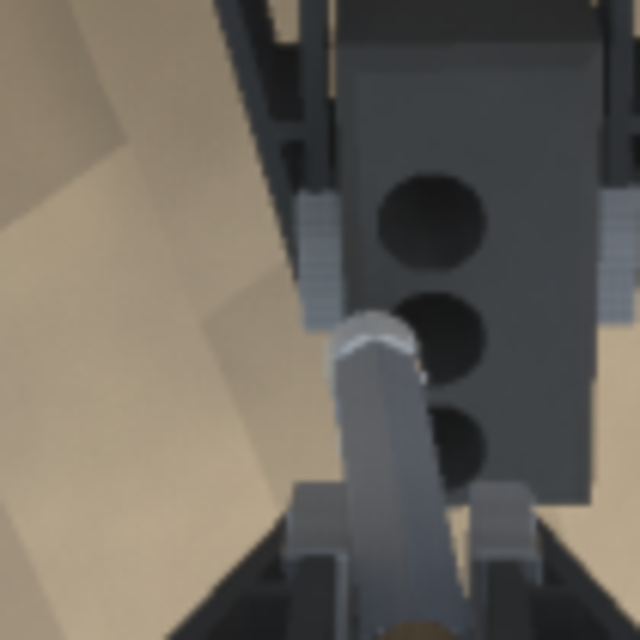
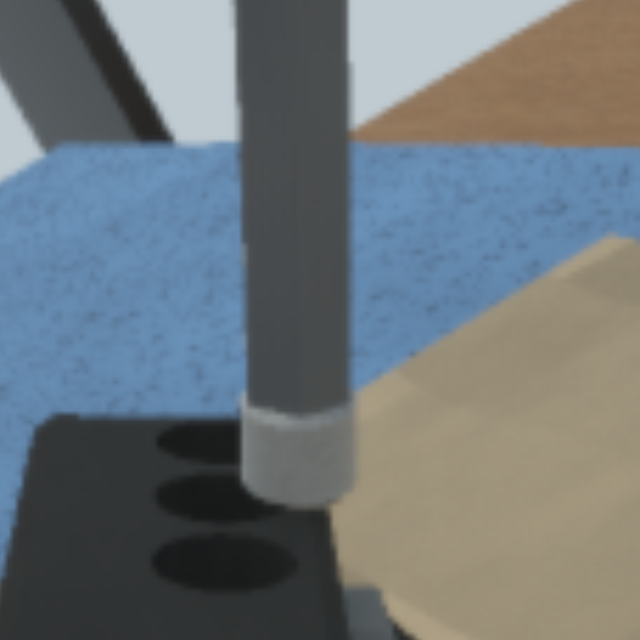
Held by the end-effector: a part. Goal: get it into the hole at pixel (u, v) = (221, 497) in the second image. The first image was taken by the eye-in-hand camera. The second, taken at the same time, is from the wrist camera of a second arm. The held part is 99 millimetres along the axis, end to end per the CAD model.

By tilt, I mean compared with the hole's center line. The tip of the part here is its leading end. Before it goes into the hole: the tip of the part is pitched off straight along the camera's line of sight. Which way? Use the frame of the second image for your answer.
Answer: Away from the lens
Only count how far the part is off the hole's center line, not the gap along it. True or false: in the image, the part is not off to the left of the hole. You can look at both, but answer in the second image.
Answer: True
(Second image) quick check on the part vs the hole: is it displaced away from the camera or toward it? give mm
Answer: away from the camera, 1.4 mm
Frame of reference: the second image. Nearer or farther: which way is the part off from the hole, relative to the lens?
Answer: Farther
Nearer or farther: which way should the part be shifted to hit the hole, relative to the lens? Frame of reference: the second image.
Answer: Nearer
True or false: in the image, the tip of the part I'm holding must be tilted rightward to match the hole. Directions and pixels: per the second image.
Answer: False
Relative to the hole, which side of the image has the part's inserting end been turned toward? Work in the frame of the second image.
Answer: Right
